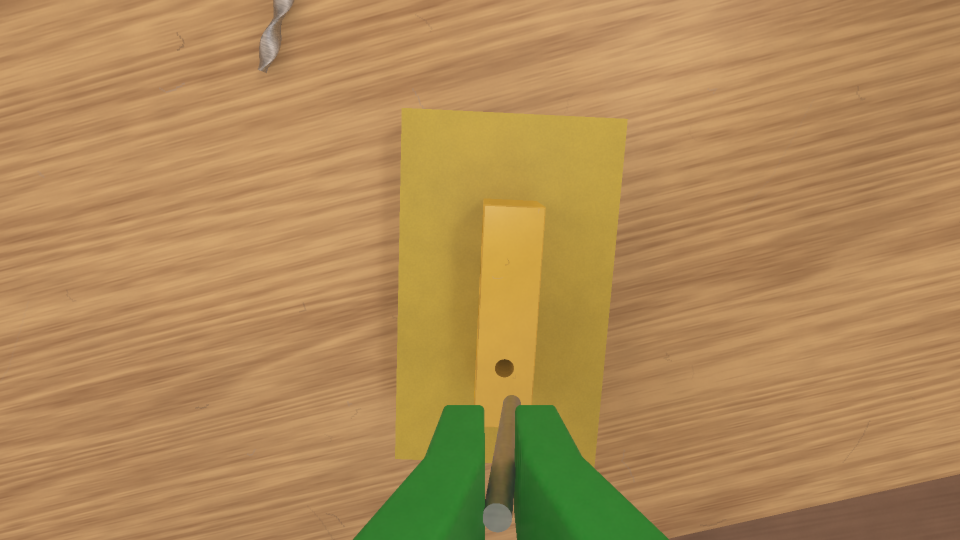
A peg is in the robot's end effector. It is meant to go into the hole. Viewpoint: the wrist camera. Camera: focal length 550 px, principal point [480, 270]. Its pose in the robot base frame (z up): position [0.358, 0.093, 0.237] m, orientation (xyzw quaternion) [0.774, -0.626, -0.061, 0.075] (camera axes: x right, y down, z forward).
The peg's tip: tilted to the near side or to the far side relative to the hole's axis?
Far side
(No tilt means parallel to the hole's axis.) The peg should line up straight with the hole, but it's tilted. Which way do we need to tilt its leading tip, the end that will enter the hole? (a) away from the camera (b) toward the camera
b
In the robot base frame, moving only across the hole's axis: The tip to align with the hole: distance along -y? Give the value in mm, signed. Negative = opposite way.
0.8
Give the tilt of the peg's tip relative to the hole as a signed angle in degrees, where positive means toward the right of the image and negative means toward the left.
+5°
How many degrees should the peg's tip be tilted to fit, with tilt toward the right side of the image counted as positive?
-5°
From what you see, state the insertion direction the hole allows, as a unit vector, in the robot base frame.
[0.00, 0.00, -1.00]
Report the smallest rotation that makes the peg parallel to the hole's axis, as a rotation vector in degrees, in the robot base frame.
[7, -6, 0]
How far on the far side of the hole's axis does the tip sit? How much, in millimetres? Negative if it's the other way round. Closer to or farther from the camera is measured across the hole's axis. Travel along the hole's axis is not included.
-5.0
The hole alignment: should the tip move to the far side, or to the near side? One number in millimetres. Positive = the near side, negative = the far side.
-5.0
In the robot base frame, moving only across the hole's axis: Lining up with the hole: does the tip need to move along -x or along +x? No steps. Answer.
-x
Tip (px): [512, 403]
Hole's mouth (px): [504, 368]
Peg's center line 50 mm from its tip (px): [500, 490]
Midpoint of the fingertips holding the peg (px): [499, 461]
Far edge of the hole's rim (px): [505, 377]
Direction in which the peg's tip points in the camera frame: [0.10, -0.07, 0.99]
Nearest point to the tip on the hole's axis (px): [510, 421]
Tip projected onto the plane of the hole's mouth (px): [505, 354]
